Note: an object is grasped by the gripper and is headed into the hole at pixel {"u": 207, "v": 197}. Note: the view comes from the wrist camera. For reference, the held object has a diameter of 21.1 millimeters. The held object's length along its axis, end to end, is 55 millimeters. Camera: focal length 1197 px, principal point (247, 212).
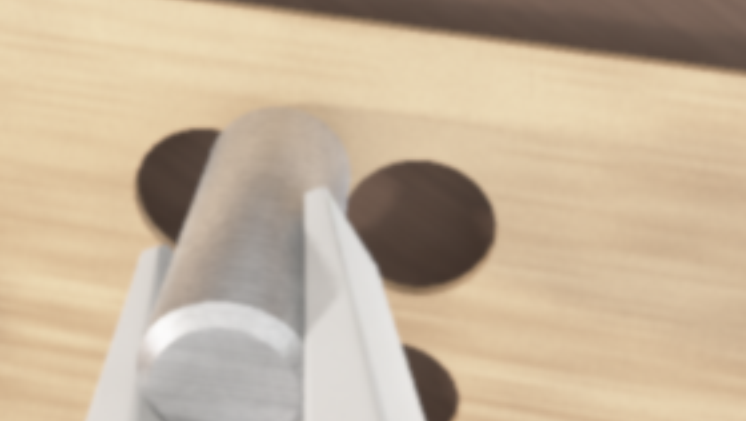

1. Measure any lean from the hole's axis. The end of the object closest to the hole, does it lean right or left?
It leans left.

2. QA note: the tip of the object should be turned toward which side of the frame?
Right

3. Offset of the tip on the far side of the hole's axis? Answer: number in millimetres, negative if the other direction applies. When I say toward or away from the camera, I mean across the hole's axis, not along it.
-10.1

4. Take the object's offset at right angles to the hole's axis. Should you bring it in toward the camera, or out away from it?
Out away from it

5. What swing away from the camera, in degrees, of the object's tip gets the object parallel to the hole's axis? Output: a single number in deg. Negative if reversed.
+2

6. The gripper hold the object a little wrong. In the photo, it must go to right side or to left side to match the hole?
Left side

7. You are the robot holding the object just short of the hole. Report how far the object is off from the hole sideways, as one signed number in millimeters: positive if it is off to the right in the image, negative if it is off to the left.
+8.9 mm

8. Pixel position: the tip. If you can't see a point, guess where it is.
(281, 164)

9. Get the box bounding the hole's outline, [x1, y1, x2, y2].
[134, 127, 282, 263]

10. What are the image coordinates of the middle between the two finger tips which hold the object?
(259, 251)

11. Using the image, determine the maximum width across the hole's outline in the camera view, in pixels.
152 px

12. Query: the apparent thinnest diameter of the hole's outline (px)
131 px

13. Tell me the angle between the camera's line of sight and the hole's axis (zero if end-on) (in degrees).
29°

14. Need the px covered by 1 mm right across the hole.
6.4

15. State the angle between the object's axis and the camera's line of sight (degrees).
28°

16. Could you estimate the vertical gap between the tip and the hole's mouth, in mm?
0.5 mm

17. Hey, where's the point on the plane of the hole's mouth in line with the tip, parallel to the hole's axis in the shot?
(282, 163)
